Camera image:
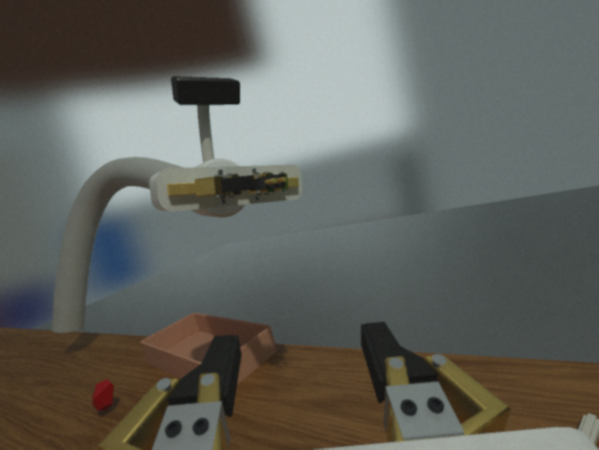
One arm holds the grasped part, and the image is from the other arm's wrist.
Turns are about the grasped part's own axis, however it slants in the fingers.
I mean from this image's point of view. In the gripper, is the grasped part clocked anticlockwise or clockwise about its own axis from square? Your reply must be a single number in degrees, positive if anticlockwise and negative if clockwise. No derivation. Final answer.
4.0
